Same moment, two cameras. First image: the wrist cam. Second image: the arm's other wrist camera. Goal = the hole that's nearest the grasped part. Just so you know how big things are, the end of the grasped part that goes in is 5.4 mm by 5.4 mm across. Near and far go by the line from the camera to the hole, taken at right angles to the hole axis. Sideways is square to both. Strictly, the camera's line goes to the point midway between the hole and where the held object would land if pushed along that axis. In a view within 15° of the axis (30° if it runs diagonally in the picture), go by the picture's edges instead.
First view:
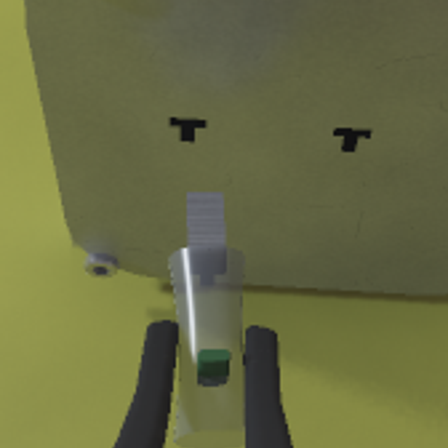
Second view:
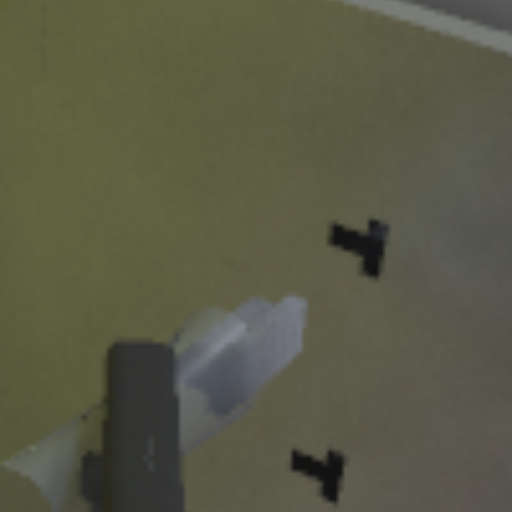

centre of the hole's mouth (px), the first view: [187, 130]
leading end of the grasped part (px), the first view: [204, 201]
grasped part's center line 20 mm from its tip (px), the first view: [209, 322]
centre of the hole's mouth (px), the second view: [356, 242]
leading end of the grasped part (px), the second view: [278, 315]
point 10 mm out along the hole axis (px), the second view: [304, 278]
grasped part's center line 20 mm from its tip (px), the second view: [151, 420]
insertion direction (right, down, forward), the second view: [0.52, -0.33, 0.78]
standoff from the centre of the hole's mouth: 12.1 mm
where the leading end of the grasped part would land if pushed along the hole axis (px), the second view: [342, 270]
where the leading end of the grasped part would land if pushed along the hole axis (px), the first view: [208, 135]
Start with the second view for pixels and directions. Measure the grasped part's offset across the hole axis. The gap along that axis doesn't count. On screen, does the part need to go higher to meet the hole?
Yes
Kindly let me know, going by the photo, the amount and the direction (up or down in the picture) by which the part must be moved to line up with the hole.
Up, 1.4 mm
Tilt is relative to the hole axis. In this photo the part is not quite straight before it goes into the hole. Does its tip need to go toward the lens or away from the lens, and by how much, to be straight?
Away from the lens, 4.6°
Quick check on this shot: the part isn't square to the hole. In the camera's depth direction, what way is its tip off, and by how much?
Toward the camera, 4.6°
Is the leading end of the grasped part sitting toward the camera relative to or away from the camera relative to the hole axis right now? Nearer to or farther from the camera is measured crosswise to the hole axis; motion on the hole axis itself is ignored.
away
